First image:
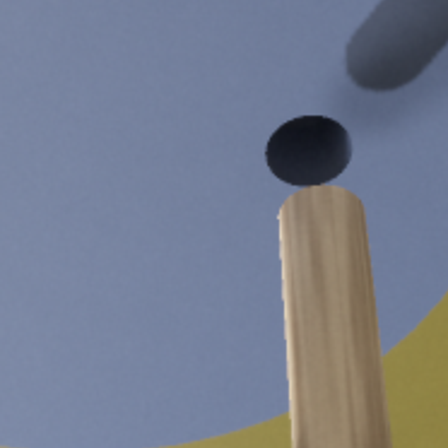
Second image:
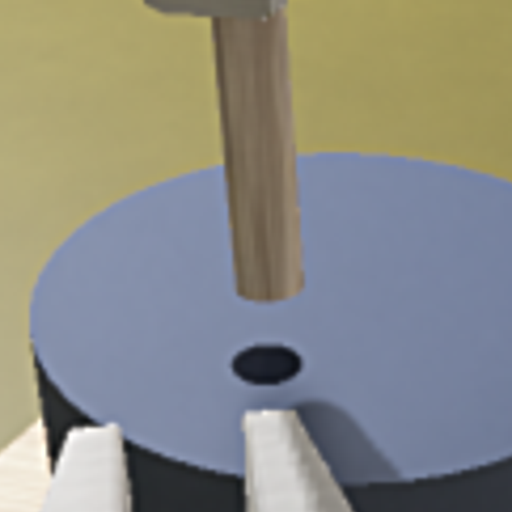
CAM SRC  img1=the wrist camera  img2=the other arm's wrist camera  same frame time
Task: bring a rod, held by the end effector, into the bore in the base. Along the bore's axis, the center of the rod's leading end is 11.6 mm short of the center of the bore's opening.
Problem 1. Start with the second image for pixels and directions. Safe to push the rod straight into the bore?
No. Tilt the rod's tail end 2.7 degrees right and 6.6 degrees to the near side, pivoting on its leading end. Move the rod 0.6 mm left. Then slide it straight in.
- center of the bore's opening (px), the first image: [309, 151]
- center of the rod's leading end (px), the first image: [322, 216]
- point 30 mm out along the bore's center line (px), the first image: [353, 348]
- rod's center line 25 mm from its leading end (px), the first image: [339, 416]
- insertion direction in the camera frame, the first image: [-0.21, -0.68, 0.70]
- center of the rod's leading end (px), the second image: [269, 287]
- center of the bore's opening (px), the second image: [267, 364]
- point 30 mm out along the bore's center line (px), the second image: [260, 151]
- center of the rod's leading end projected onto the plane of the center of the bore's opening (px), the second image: [271, 364]
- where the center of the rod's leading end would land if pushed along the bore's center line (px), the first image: [306, 147]
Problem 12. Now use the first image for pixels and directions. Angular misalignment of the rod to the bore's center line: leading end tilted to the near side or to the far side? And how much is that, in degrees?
near side, 4.8 degrees
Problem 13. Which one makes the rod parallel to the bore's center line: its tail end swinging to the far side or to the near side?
near side
